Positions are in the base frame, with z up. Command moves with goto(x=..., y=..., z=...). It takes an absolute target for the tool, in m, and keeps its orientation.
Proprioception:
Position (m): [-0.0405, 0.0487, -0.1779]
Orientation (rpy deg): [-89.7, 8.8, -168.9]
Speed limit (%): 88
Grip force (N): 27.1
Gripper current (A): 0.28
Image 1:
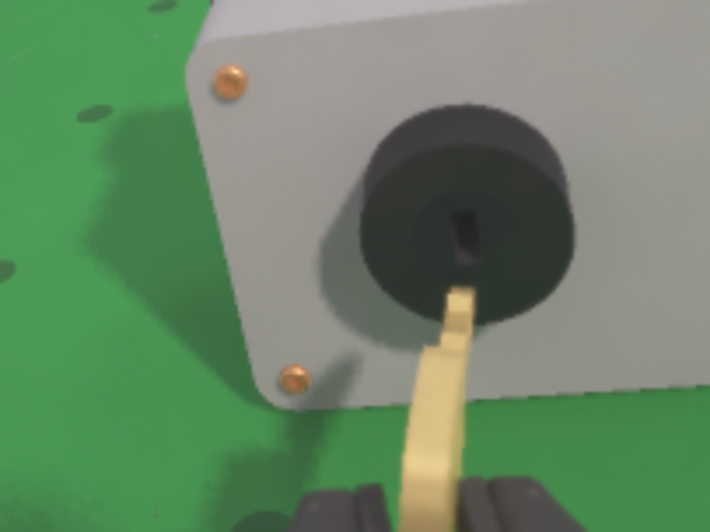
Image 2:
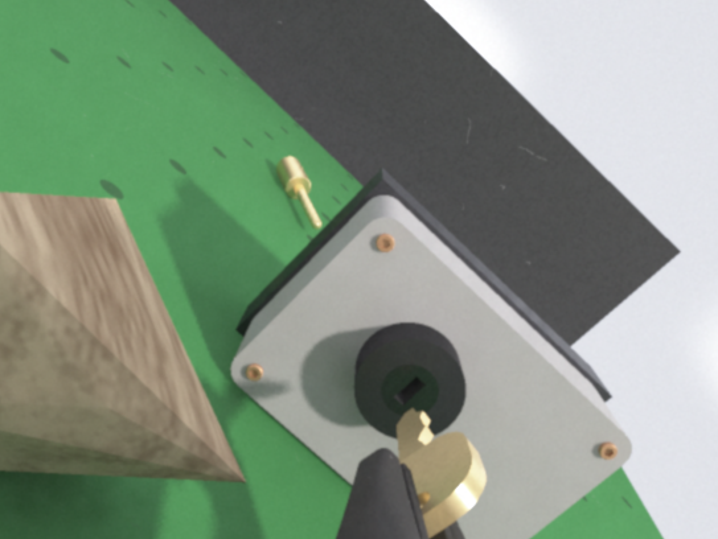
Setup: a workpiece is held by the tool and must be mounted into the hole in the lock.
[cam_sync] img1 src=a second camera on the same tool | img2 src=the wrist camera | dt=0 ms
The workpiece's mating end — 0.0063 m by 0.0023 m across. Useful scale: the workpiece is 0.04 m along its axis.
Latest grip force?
27.1 N
